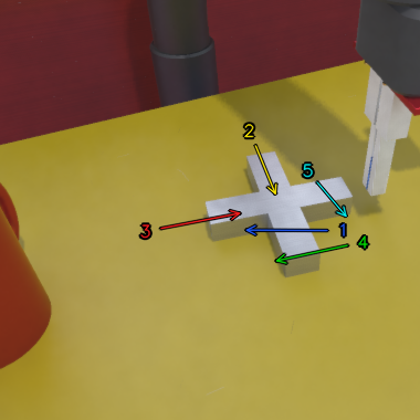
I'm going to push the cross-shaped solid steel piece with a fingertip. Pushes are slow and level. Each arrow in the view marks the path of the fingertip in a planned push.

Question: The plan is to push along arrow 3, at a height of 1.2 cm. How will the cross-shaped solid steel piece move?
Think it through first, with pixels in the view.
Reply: The push goes from [160, 228] to [239, 213].
In the view, it goes mostly right.
The center of mass is at [279, 208].
The push's line passes through the center of mass.
Pushing right, through the center of mass, slides it with almost no turn.
Answer: It slides along with almost no turn.
